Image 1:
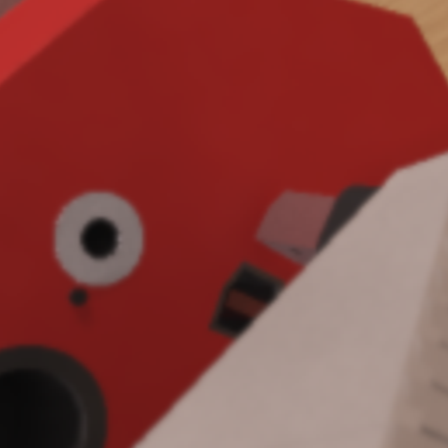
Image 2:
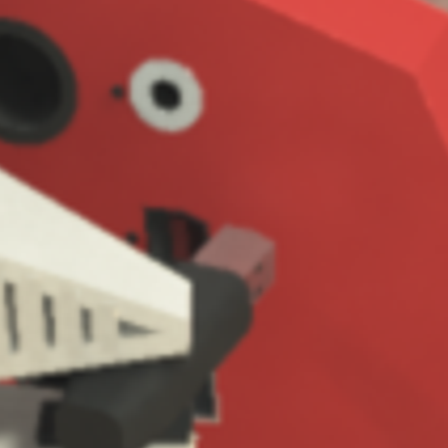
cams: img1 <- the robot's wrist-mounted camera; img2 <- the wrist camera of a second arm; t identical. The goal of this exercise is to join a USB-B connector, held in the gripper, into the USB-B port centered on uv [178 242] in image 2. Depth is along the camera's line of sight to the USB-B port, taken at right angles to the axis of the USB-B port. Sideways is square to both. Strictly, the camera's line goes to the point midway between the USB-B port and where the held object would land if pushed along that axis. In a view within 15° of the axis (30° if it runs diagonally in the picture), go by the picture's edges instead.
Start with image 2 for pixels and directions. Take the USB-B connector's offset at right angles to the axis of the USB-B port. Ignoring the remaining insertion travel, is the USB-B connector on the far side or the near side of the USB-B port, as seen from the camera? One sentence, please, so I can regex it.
It is on the near side.
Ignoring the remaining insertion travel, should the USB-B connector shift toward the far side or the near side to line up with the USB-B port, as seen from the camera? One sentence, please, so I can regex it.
It should shift toward the far side.
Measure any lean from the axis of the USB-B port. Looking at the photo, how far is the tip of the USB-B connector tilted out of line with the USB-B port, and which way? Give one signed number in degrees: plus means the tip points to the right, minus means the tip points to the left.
5°
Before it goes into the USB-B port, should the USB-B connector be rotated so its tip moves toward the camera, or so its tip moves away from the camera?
It should be rotated so its tip moves away from the camera.
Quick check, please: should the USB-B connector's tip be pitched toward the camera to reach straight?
No
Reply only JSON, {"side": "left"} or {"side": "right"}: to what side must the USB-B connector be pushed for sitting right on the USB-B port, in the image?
{"side": "left"}
